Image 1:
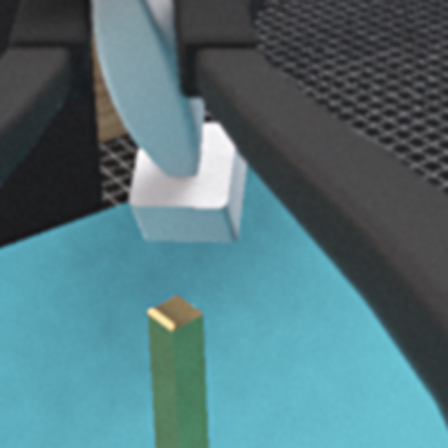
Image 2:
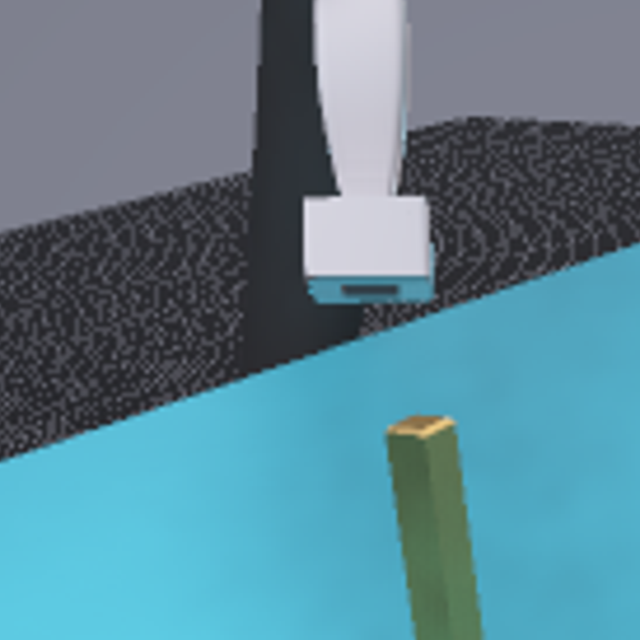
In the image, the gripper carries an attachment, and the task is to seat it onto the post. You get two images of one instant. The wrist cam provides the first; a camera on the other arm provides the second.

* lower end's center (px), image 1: (196, 201)
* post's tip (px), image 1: (175, 309)
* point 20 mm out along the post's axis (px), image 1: (169, 189)
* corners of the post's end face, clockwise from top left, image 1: (152, 308), (176, 295), (197, 309), (173, 323)
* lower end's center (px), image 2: (370, 290)
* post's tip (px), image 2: (419, 421)
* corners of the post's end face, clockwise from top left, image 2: (390, 426), (415, 414), (447, 417), (423, 429)
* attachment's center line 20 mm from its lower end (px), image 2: (364, 115)
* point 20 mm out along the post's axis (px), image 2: (395, 253)
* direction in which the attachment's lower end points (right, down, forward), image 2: [0.04, 1.00, -0.03]
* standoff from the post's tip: 16.7 mm
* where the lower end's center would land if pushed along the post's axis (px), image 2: (391, 431)
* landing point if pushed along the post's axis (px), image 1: (200, 299)
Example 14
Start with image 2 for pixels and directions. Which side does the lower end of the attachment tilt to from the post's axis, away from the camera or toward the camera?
toward
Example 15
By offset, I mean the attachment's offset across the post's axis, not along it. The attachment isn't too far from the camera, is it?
No, it isn't.
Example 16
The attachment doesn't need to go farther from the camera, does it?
Yes, it does.
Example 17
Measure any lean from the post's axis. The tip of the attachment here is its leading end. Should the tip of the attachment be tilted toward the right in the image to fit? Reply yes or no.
yes
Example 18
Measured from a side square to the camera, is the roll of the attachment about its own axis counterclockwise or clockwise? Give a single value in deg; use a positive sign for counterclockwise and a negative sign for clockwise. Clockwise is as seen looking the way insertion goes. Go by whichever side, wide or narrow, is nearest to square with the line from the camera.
-2
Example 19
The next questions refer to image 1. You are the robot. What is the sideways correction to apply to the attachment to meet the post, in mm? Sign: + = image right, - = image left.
-3.8 mm
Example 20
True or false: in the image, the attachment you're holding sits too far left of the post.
False
